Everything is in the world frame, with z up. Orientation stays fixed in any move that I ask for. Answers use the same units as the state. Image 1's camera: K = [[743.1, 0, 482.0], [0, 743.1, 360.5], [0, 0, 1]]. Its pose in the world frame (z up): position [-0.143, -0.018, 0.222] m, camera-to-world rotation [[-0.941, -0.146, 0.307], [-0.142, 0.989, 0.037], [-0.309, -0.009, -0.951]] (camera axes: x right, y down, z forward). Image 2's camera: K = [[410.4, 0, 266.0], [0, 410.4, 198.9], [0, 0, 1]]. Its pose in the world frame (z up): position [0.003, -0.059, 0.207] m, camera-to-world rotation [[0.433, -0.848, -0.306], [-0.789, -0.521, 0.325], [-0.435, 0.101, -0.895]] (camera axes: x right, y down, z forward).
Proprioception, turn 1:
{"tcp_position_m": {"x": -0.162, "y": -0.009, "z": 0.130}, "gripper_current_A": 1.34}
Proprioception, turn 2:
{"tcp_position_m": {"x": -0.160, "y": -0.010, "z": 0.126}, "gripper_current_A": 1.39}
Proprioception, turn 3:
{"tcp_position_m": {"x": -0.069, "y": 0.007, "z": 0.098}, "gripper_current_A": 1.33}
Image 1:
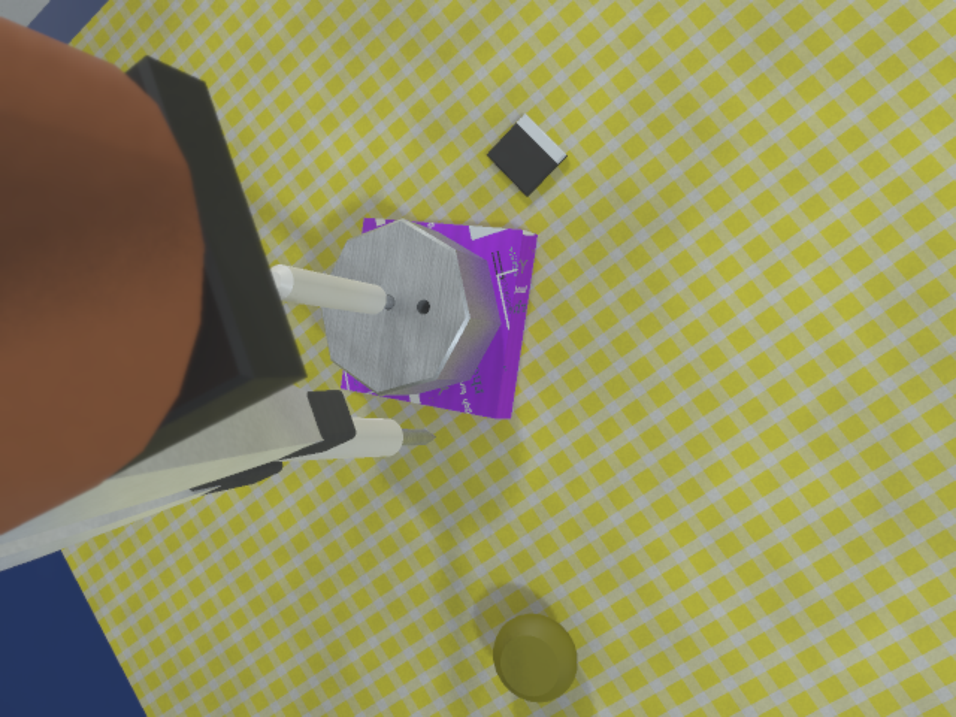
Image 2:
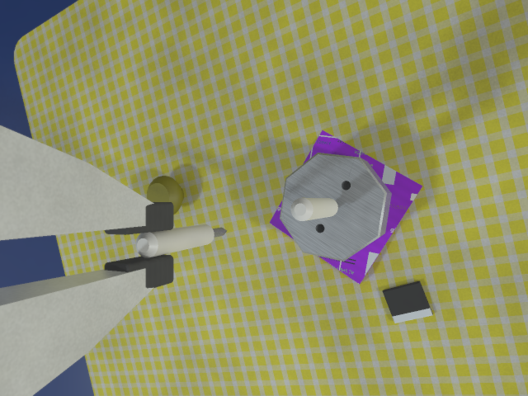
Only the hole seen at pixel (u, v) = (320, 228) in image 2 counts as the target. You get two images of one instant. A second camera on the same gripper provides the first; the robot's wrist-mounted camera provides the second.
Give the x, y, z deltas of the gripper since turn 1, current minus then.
{"x": 0.093, "y": 0.016, "z": -0.032}
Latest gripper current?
1.33 A
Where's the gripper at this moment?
{"x": -0.069, "y": 0.007, "z": 0.098}
